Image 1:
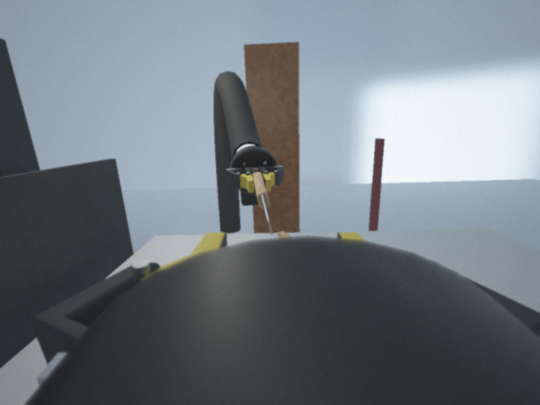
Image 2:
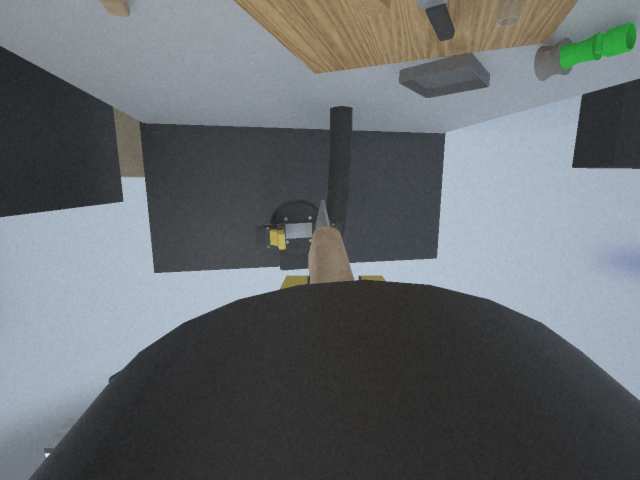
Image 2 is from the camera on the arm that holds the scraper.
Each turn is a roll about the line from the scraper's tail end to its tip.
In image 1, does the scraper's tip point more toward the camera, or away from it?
Toward
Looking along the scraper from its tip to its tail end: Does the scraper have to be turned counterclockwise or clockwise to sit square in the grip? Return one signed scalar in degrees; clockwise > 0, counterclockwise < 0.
12.6
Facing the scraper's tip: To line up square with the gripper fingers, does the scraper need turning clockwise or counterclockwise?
Clockwise
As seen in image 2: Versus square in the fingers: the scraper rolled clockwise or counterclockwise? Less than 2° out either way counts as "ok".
Clockwise
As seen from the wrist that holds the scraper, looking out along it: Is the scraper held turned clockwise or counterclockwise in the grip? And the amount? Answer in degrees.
Clockwise, 12.6°
